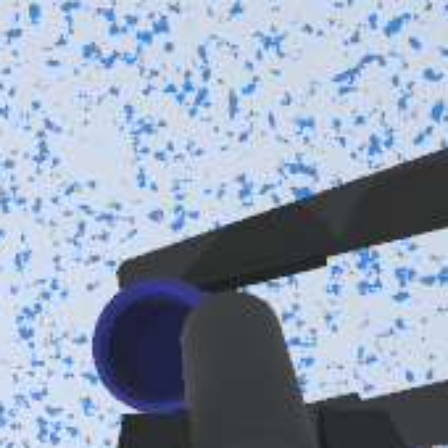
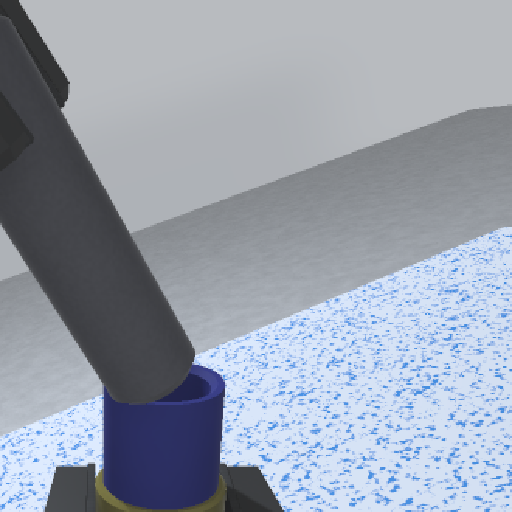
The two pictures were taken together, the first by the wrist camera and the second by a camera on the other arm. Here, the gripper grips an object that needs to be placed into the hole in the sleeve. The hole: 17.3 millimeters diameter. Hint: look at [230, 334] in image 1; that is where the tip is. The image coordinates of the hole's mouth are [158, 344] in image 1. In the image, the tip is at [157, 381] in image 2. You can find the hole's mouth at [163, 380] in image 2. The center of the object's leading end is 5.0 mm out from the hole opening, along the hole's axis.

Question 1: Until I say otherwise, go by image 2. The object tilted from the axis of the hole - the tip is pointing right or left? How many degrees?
Right, 29°

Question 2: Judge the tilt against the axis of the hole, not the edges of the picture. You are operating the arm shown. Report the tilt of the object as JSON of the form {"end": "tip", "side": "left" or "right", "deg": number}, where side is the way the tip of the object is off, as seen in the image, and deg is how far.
{"end": "tip", "side": "right", "deg": 29}

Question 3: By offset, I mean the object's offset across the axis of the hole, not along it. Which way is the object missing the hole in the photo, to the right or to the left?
It's missing it to the left.

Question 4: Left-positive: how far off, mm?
1.1 mm
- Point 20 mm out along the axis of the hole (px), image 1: [127, 326]

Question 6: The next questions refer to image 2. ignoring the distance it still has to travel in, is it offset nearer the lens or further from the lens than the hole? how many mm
nearer the lens, 12.7 mm
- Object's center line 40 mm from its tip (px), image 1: [251, 440]
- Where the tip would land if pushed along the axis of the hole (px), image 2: [156, 408]
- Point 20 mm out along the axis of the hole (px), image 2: [167, 272]

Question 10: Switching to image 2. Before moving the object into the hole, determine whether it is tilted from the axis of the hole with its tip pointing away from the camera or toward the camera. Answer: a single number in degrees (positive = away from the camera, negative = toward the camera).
10

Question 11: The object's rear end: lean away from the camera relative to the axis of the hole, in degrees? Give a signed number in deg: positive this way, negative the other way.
-10
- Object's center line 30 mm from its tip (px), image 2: [64, 225]
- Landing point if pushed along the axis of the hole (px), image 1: [236, 338]
